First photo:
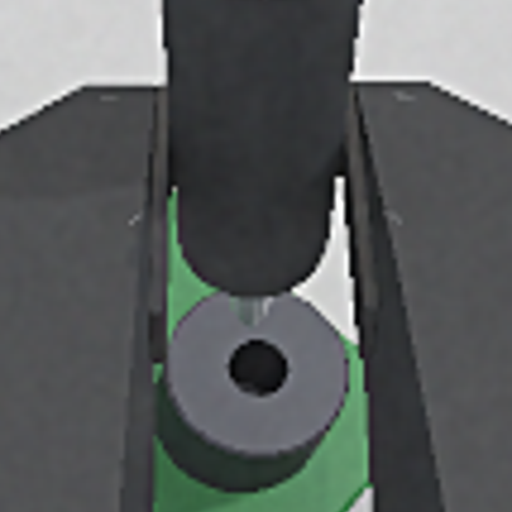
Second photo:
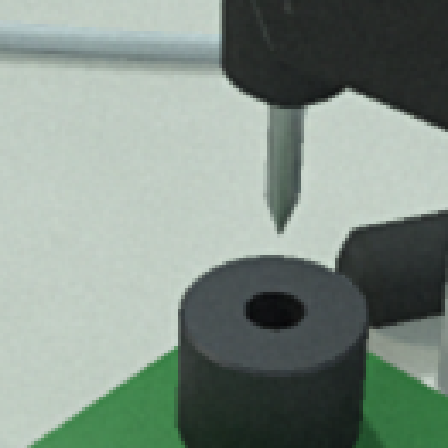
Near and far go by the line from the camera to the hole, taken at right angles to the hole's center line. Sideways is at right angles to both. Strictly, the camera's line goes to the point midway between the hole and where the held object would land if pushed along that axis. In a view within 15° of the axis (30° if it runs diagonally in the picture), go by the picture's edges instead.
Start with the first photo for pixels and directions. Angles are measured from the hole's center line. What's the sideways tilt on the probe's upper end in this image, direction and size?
Left, 7°
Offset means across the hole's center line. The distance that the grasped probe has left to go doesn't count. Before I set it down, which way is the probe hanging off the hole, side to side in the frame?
Left
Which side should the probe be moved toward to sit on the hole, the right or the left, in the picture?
right
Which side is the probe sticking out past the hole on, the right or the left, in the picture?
left
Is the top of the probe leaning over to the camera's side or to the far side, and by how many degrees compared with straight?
To the camera's side, 3 degrees.
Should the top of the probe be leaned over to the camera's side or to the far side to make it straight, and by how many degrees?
To the far side, 3 degrees.
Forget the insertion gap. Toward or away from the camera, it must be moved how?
Away from the camera
